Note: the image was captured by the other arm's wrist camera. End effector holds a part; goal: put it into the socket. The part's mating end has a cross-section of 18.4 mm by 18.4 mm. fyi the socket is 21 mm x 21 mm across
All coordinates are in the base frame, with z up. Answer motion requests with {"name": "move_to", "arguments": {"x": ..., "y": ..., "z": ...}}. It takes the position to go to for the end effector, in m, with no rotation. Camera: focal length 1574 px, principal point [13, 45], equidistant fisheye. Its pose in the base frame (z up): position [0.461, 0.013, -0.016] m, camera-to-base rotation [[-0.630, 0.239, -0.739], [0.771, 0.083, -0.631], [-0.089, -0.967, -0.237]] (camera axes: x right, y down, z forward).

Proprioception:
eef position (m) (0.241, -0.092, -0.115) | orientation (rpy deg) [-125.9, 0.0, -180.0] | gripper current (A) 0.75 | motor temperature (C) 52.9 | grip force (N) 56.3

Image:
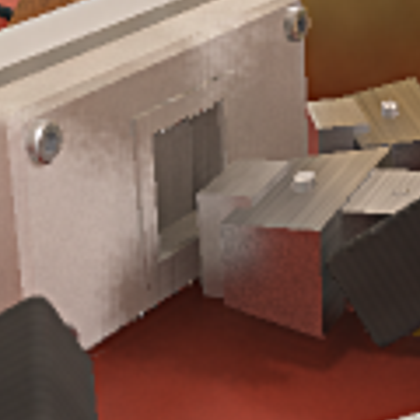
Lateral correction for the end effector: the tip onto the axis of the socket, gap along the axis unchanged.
{"name": "move_to", "arguments": {"x": 0.241, "y": -0.092, "z": -0.107}}
